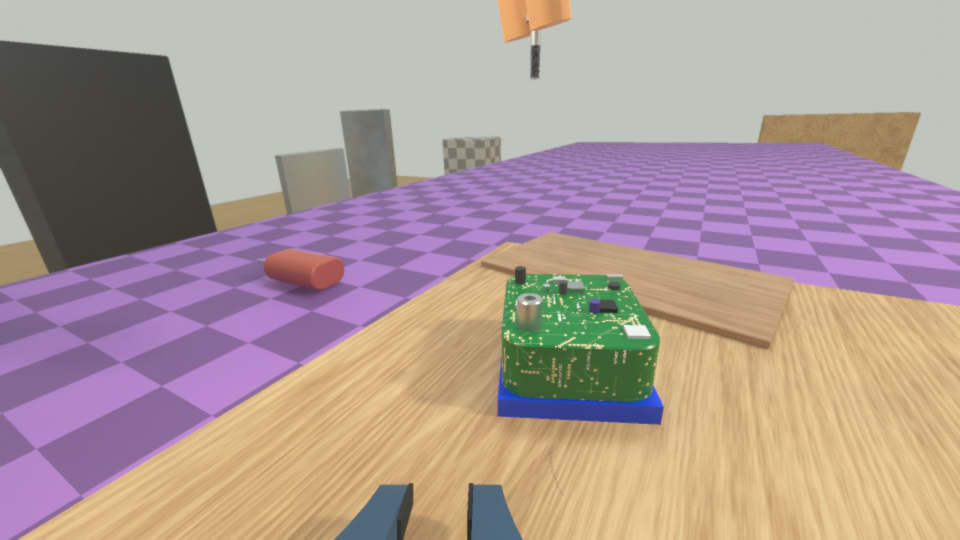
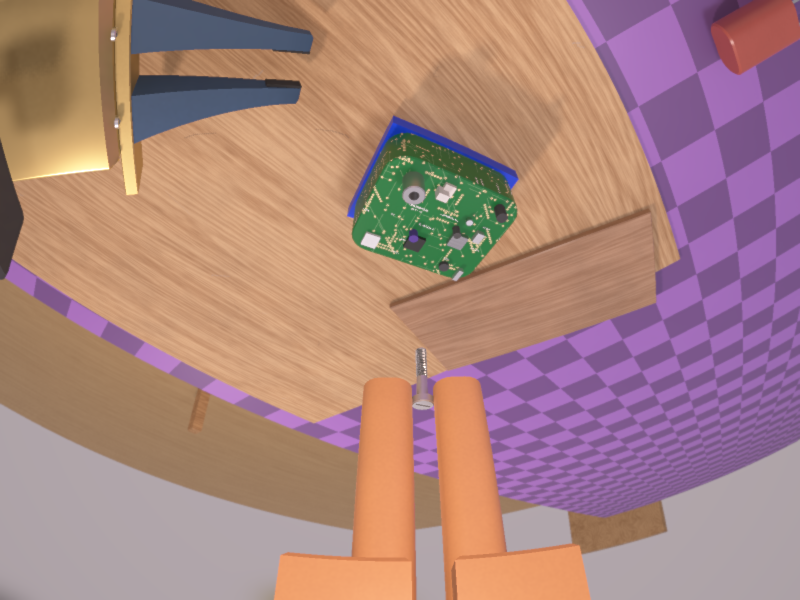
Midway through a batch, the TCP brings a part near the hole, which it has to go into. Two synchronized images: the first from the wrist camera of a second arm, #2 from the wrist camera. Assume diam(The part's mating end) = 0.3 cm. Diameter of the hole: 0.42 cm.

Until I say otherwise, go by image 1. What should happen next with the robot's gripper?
It's lined up and straight, so push it straight in.
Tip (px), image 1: [534, 78]
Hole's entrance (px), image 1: [529, 298]
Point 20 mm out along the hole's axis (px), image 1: [530, 244]
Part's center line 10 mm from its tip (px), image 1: [535, 39]
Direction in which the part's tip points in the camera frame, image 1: [0.02, 0.93, 0.36]
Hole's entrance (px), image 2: [414, 196]
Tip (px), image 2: [420, 350]
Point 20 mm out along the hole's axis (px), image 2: [415, 228]
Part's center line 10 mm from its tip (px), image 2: [422, 382]
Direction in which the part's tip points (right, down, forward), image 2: [0.00, -0.77, 0.64]
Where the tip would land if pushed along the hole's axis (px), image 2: [414, 196]
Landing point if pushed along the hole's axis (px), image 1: [530, 298]
